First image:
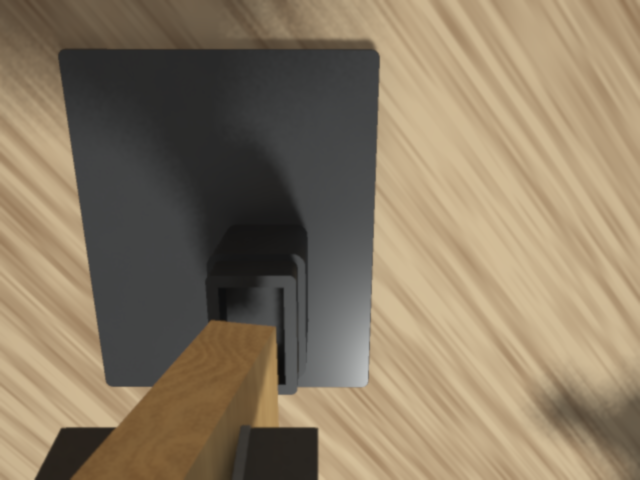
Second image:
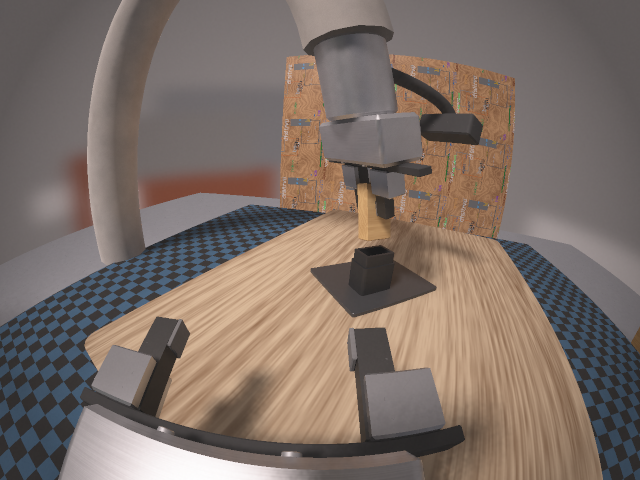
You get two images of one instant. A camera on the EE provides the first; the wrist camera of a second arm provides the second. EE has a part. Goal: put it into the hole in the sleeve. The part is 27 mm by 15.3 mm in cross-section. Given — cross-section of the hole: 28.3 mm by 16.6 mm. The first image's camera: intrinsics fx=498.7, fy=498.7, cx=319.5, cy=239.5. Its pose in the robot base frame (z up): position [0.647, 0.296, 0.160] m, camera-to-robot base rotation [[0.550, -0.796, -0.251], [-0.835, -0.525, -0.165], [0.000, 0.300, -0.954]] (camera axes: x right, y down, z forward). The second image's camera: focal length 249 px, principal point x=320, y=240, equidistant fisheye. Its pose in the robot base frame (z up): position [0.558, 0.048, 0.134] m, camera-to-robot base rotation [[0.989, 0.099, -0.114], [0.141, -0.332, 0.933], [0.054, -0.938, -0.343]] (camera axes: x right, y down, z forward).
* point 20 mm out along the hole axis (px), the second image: x=377, y=231
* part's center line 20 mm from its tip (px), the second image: x=374, y=217
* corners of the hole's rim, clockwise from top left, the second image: x=358, y=249, x=380, y=246, x=390, y=252, x=368, y=256
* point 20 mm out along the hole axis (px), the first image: x=241, y=381
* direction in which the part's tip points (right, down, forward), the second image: [0.04, 0.98, 0.17]
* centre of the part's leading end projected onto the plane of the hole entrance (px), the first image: x=253, y=345
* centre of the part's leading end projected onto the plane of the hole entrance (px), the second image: x=373, y=251
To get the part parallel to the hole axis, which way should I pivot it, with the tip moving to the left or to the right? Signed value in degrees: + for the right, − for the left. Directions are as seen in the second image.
-8
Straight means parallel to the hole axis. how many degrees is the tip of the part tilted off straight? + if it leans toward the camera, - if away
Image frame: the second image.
+8°
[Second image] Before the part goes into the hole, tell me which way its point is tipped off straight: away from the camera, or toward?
Toward
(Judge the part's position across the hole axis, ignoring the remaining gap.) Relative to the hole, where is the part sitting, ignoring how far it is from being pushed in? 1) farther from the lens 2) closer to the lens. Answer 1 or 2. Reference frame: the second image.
2
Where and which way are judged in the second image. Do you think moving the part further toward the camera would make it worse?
Yes
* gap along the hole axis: 13.0 mm
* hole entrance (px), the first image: x=252, y=337
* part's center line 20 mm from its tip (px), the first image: x=213, y=428
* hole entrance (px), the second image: x=374, y=250
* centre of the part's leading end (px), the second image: x=374, y=238
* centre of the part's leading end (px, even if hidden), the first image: x=247, y=373
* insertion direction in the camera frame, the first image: [0.00, -0.30, 0.95]
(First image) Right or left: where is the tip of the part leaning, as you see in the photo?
right
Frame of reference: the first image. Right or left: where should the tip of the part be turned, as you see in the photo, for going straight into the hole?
left
